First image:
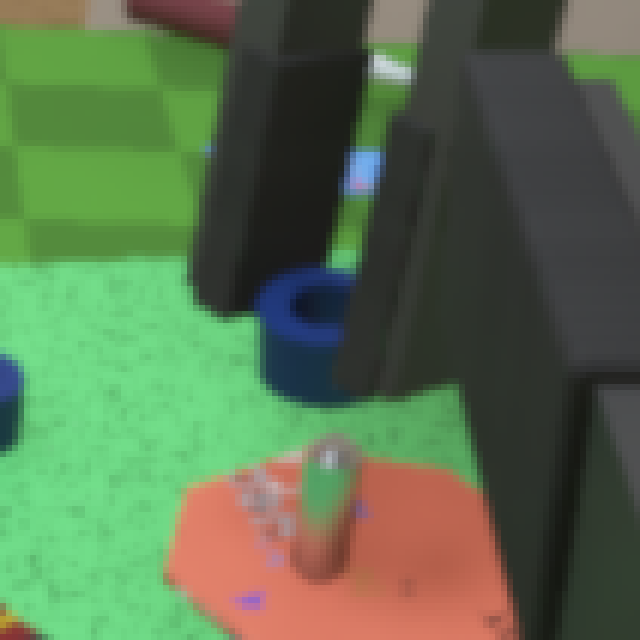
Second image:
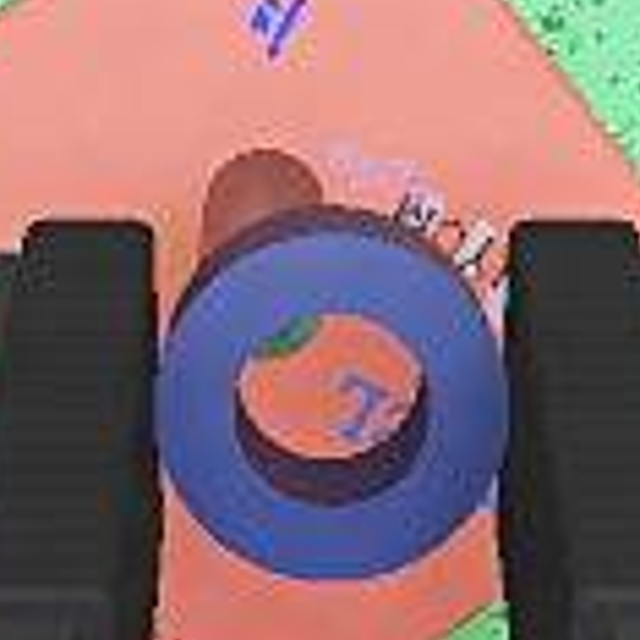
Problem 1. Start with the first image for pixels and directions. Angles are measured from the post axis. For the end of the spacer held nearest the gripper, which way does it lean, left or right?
left
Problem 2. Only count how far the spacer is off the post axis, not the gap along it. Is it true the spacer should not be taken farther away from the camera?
Yes
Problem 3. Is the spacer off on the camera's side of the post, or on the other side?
the other side
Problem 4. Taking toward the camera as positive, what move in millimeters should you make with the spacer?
3 mm
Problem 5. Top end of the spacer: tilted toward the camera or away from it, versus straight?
Toward
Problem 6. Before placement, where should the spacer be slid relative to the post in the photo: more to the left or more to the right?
It should be slid more to the right.
